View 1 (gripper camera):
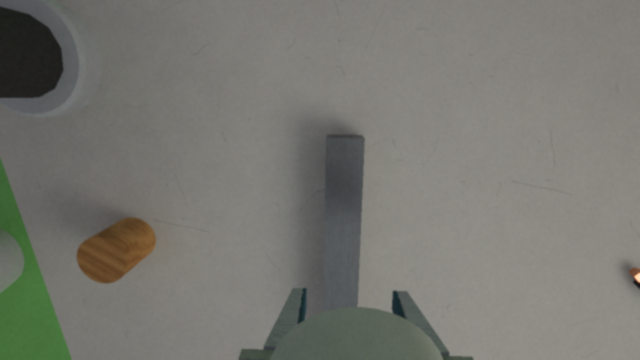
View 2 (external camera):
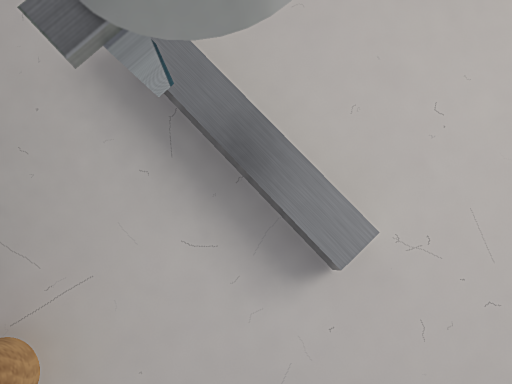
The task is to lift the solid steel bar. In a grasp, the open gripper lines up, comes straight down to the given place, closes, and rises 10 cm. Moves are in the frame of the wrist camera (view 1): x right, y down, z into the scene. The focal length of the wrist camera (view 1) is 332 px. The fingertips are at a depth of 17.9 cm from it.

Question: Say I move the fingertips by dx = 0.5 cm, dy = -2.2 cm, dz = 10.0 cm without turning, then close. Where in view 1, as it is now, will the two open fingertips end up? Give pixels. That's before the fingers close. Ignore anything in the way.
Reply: [317, 229] and [372, 230]

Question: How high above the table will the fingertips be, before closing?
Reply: 0.8 cm

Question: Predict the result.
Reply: It's held firmly, and lifts cleanly.

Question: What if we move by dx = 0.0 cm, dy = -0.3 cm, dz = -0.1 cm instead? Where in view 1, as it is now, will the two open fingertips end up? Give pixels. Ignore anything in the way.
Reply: [306, 292] and [392, 294]

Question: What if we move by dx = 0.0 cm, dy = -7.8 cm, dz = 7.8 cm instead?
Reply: [310, 161] and [370, 162]

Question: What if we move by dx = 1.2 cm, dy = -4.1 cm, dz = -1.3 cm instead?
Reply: [330, 225] and [422, 227]

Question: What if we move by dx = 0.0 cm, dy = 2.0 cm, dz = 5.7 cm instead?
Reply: [309, 297] and [374, 299]

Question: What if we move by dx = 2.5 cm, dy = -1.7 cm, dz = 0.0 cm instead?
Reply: [353, 265] and [439, 267]

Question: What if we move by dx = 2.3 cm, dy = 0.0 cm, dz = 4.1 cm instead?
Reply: [343, 275] and [412, 277]

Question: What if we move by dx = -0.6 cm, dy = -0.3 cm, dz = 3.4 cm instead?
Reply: [299, 273] and [370, 275]

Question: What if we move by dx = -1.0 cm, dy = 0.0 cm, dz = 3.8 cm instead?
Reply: [294, 276] and [364, 278]
